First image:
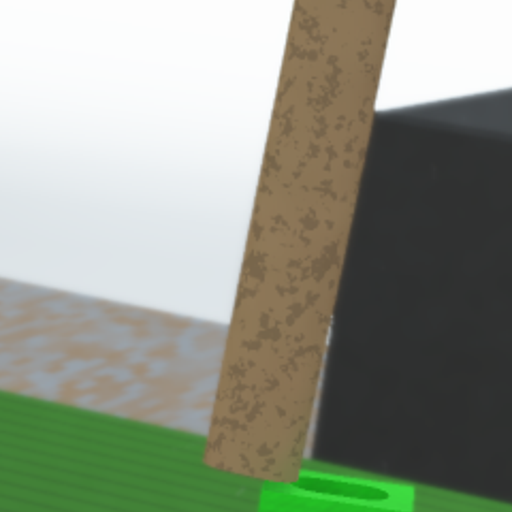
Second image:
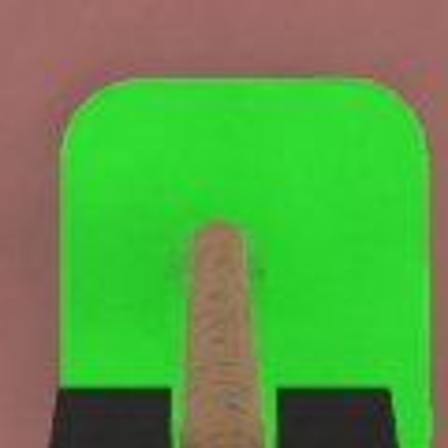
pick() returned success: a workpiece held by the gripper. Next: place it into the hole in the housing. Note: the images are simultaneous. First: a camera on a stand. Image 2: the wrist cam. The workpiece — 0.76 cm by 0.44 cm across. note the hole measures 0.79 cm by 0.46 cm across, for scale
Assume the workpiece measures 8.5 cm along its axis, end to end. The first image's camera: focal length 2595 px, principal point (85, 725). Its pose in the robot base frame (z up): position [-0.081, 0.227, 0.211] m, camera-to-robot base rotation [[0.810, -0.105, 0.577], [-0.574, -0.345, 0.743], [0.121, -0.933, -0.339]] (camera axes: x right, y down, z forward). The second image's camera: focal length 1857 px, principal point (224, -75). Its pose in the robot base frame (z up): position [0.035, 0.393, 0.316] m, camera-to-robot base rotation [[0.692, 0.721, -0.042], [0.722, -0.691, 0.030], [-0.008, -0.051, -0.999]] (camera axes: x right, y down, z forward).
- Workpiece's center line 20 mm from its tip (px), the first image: (301, 215)

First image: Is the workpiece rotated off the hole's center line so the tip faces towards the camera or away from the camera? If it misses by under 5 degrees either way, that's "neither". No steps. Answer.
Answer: neither
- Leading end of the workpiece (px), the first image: (250, 469)
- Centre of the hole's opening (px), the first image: (339, 488)
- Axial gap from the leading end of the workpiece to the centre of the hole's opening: 0.4 mm
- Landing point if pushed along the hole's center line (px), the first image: (249, 474)
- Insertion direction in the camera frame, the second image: [0.01, 0.05, 1.00]

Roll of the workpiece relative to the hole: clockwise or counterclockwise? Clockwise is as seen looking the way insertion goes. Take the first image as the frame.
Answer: Clockwise
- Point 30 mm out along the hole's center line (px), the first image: (401, 97)
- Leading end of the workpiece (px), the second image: (216, 264)
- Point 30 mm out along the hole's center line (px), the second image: (208, 431)
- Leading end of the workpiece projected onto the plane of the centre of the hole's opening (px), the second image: (216, 263)

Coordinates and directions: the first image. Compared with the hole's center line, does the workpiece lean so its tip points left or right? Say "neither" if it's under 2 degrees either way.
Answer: Left

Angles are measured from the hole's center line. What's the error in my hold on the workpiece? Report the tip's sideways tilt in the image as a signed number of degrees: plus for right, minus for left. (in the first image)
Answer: -3°
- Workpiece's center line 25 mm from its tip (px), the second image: (217, 330)
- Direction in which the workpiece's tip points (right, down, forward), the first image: [-0.17, 0.93, 0.33]
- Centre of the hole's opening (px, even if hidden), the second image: (214, 350)

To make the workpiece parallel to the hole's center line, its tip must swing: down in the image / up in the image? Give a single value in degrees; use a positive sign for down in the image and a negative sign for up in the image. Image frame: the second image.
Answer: 3

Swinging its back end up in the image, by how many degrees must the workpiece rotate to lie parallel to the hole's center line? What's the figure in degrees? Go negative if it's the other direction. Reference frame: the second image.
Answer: 3
